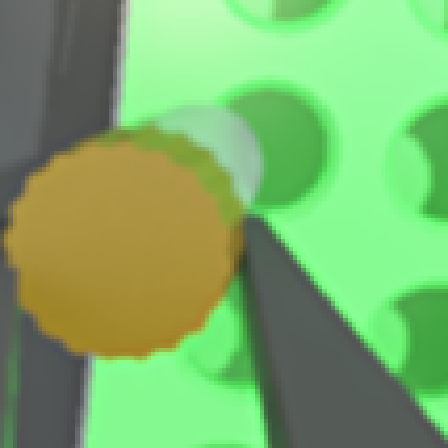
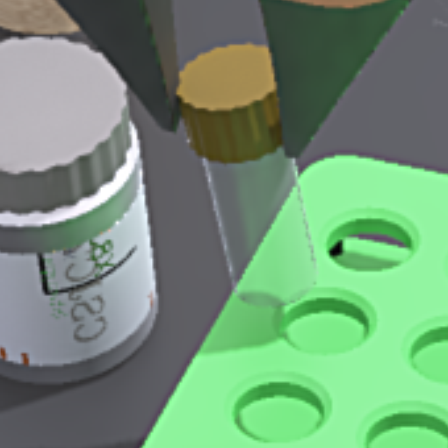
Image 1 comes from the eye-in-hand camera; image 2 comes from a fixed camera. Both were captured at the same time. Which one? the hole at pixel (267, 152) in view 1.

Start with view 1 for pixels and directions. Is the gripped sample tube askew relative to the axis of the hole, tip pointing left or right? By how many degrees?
9° right
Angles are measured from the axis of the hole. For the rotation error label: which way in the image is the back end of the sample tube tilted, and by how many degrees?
Left, 9°
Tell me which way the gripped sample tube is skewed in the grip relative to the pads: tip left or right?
Right
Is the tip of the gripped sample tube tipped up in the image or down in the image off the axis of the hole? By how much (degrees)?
1° up
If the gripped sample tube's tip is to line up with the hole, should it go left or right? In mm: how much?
10.0 mm right
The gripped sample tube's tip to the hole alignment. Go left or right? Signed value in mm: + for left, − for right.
-10.0
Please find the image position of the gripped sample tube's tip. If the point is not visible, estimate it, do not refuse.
(198, 164)
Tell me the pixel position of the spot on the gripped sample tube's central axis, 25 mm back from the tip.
(166, 199)
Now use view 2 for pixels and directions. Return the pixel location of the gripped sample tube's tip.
(276, 282)
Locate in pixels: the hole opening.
(324, 320)
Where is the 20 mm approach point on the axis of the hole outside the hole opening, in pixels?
(323, 245)
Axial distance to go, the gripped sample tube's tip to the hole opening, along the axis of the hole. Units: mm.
8.4 mm
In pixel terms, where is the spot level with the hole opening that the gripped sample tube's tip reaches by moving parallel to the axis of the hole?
(277, 314)
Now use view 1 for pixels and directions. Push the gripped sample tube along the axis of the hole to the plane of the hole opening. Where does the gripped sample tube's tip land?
(197, 155)
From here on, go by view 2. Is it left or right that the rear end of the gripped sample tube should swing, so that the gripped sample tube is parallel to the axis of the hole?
Right
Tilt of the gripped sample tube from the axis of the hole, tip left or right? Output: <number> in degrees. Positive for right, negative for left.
9
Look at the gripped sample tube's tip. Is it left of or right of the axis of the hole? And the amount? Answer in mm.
9.7 mm left
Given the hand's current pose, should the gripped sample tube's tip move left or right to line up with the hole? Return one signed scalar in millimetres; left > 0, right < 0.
-9.7
